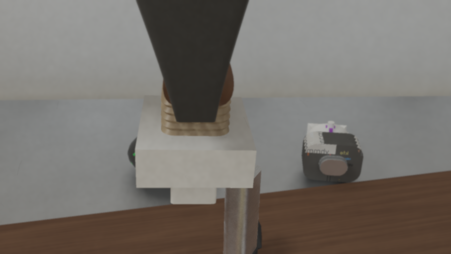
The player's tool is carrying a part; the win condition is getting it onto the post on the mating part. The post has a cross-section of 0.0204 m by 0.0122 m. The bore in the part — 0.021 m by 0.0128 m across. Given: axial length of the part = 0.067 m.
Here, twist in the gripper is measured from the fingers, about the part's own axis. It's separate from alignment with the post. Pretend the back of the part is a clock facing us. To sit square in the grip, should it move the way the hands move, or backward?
It should move the way the hands move, 4°.

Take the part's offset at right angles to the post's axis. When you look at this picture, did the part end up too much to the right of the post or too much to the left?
left

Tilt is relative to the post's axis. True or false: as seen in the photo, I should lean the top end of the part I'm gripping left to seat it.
True

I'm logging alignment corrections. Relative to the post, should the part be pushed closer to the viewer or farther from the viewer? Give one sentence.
It should be pushed farther from the viewer.

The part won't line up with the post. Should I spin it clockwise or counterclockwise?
Spin it 32° clockwise.
